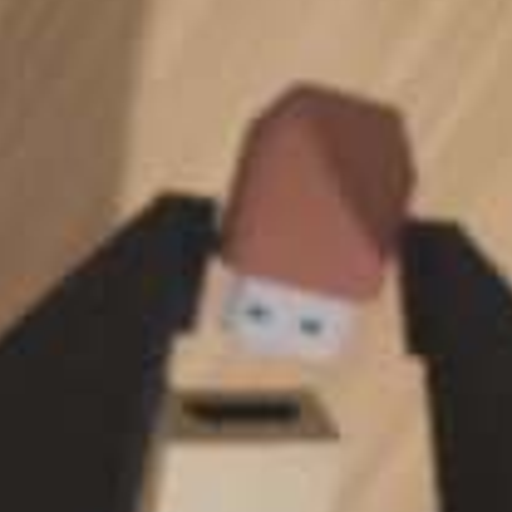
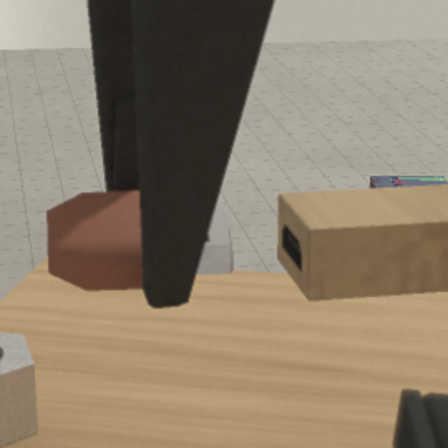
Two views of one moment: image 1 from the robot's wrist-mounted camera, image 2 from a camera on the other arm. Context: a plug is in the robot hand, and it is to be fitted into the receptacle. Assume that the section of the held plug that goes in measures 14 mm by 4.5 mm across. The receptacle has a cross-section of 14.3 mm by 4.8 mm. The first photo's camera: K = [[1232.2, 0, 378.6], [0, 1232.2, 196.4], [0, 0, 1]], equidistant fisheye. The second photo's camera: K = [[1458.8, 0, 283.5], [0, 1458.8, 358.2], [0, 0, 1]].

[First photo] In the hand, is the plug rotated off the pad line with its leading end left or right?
left

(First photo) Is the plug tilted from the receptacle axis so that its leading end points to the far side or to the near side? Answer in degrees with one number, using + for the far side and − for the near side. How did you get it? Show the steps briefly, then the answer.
Leading end at x=274, y=344
20 mm back along its center line: x=322, y=183
If it were straight, that would be at x=307, y=181
The difference has a component of 1.7 px to the far side
At about 3.15 px/mm, that's 1.7 / 3.15 = 0.5 mm
Its rear end leans asin(0.5 / 20) = 1° that way, so its leading end points to the near side
So: -1

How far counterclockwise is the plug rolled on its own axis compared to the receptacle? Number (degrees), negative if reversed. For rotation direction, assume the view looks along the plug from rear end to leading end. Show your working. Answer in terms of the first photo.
Across its leading end, its midline runs from x=215, y=328 to x=334, y=359
Matched to the receptacle, that would run from x=217, y=338 to x=330, y=349
So it's rolled about 20° clockwise
So: -20

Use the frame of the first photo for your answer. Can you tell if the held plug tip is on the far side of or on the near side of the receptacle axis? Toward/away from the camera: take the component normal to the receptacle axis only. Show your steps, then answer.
The first photo: leading end at x=274, y=344, receptacle at x=245, y=413
The second photo: leading end at x=228, y=237, receptacle at x=291, y=245
Let g be the gap along the axis, d the offset away from the first photo's camera, and s the offset to the right in the first photo
s ≈ 1.9 mm
In the first photo it looks 8.4 mm out along the axis: 0.86 g + 0.51 d = 8.4
In the second photo it looks -2.1 mm across the axis (down is positive): 0.77 d - 0.64 s = -2.1
Solving: g = 10.4 mm, d = -1.1 mm
So: near side

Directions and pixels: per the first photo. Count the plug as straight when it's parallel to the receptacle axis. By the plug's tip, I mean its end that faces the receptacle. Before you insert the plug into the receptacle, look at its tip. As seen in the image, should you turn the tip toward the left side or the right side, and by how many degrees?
The right side, 5 degrees

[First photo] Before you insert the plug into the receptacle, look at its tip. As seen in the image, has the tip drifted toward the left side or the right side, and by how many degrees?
The left side, 5 degrees
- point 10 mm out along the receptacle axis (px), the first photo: x=258, y=339
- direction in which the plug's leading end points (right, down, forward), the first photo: [-0.29, 0.91, 0.31]
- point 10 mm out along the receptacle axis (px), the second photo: x=233, y=249
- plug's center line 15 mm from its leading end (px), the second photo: x=138, y=239
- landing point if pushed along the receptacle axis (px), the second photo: x=290, y=233
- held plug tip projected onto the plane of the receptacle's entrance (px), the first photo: x=259, y=421
